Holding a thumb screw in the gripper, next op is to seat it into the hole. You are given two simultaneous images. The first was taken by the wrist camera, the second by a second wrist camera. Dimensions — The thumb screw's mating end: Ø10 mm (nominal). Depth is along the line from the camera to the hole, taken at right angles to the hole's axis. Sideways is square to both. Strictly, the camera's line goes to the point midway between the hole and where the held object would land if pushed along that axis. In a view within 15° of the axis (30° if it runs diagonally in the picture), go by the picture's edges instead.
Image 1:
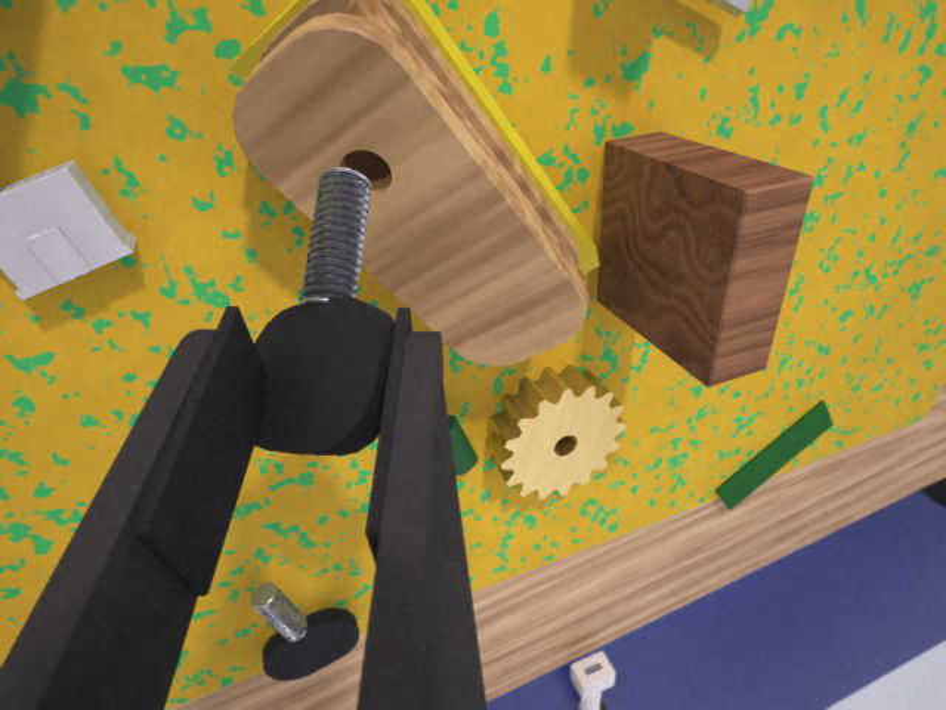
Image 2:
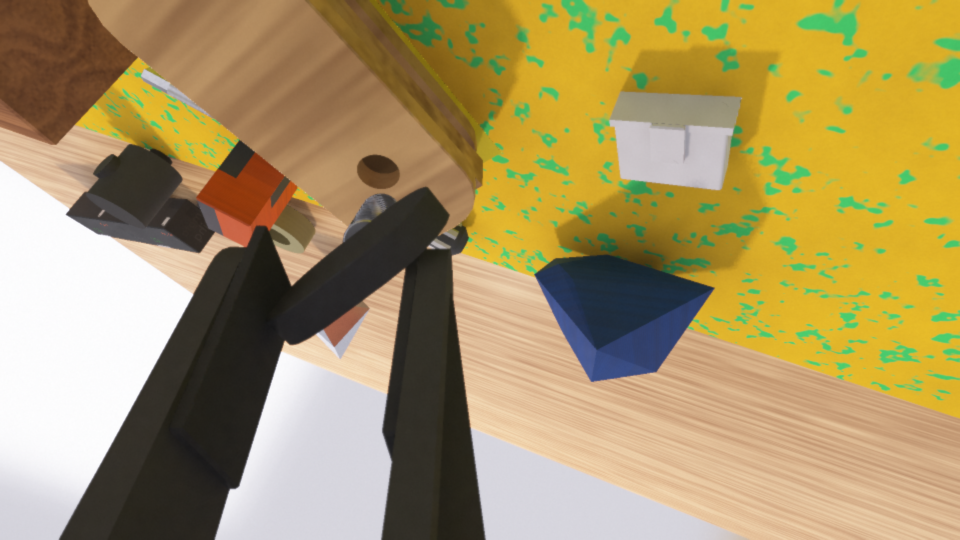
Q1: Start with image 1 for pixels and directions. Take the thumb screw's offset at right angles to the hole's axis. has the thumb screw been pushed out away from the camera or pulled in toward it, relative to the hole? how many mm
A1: pulled in toward the camera, 3.7 mm

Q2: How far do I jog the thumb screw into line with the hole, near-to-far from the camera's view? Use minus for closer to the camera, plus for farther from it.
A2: +3.7 mm

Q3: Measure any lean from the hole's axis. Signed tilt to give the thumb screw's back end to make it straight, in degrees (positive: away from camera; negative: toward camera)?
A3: -27.6°

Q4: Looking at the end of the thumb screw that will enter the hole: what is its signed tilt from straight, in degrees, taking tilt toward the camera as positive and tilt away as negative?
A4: 27.6°

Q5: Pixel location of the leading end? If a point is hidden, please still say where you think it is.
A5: x=346, y=180

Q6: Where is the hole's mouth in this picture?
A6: x=365, y=174

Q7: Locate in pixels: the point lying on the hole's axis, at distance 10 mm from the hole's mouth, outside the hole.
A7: x=358, y=201

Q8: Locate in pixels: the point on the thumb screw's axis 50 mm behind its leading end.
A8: x=306, y=445

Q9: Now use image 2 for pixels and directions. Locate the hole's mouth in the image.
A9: x=378, y=172

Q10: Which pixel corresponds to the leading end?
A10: x=381, y=212

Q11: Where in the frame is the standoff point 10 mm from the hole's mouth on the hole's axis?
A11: x=372, y=198

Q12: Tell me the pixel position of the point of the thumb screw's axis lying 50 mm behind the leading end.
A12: x=345, y=288

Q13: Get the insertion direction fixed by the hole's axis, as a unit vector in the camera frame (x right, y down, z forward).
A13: [0.01, -0.74, 0.67]

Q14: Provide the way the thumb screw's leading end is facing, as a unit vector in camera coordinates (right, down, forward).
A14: [-0.06, -0.35, 0.94]

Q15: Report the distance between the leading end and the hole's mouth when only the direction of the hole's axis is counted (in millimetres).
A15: 9.9 mm

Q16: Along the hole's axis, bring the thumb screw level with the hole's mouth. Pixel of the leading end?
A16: x=387, y=186

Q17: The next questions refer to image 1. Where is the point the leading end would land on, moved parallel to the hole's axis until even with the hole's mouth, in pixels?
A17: x=354, y=153

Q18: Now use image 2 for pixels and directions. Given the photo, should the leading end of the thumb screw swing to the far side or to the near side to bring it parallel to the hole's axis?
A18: near side
